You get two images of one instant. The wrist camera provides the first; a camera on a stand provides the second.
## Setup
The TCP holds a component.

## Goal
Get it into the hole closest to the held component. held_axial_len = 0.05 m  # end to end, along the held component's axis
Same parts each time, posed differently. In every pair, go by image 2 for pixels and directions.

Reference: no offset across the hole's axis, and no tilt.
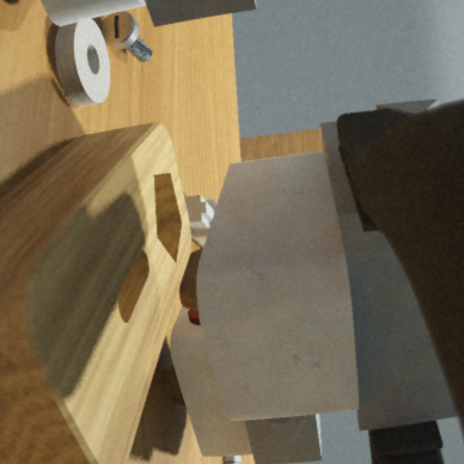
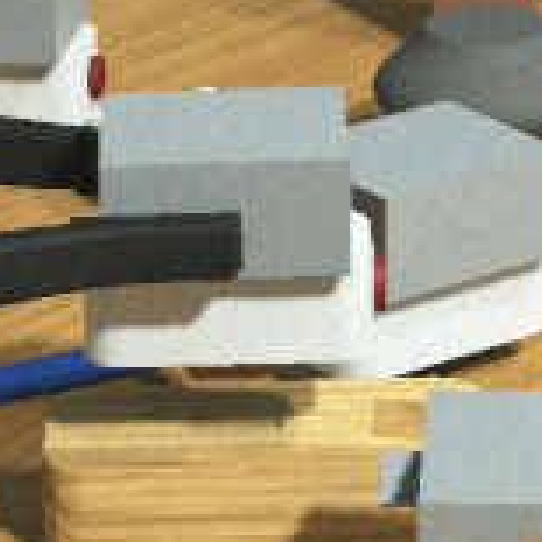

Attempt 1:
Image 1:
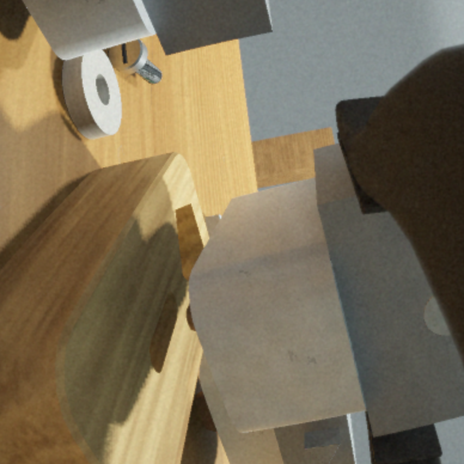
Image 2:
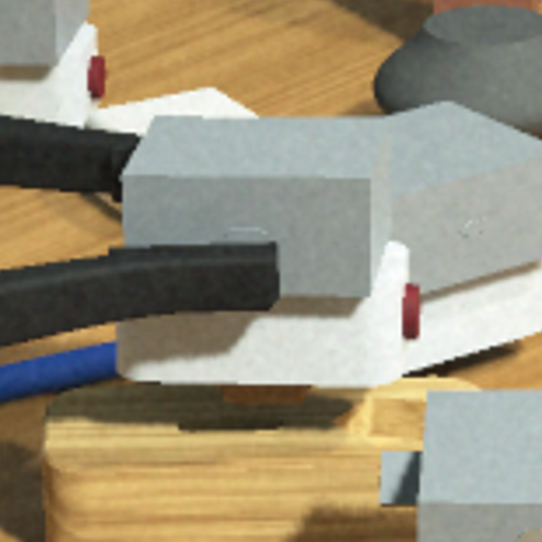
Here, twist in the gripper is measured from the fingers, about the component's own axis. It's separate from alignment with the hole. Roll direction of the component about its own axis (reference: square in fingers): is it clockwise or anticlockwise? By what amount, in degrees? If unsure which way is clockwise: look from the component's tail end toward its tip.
8 degrees clockwise

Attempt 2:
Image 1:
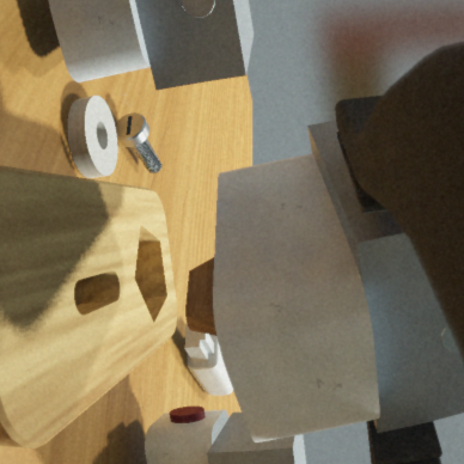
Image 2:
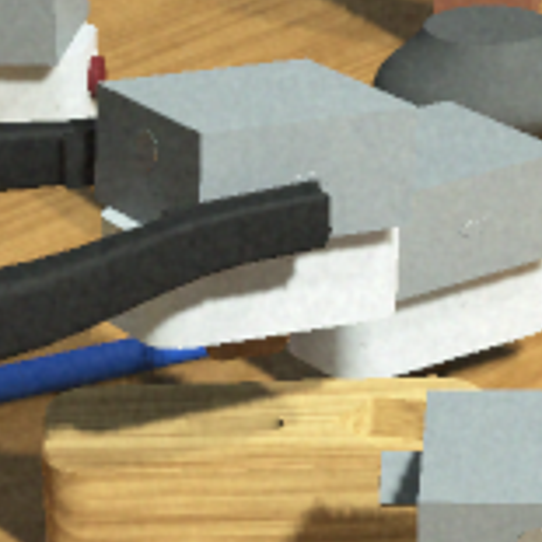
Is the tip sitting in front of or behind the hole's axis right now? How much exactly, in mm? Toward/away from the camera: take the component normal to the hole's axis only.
3.4 mm in front
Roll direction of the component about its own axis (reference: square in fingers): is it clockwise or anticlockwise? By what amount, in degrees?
4 degrees anticlockwise

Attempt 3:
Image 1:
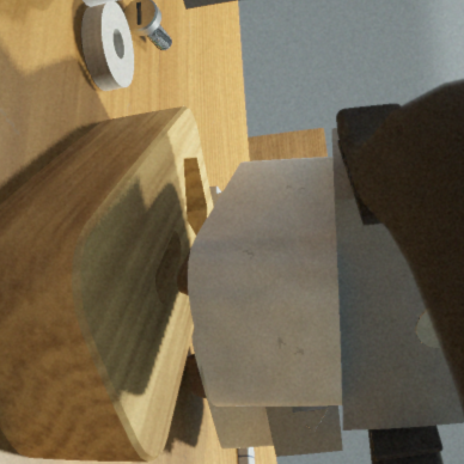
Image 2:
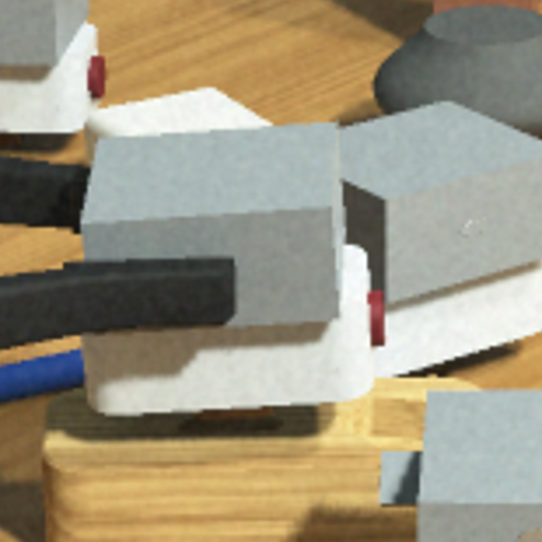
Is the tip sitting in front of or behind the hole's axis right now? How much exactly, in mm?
1.5 mm in front
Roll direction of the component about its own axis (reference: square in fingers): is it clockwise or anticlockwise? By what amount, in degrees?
4 degrees clockwise
